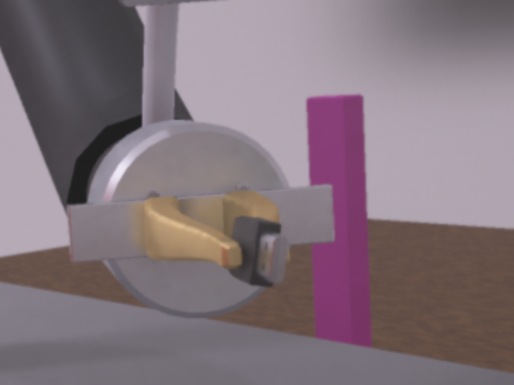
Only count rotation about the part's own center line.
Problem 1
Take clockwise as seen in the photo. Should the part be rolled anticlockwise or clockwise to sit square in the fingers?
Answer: Anticlockwise

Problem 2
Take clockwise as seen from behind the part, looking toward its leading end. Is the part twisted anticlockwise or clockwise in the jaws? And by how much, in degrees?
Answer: Anticlockwise, 11°

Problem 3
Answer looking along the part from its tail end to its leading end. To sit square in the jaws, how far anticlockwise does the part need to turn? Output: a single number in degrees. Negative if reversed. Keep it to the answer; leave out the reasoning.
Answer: -11

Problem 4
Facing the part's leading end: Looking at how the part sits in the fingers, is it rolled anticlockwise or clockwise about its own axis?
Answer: Clockwise
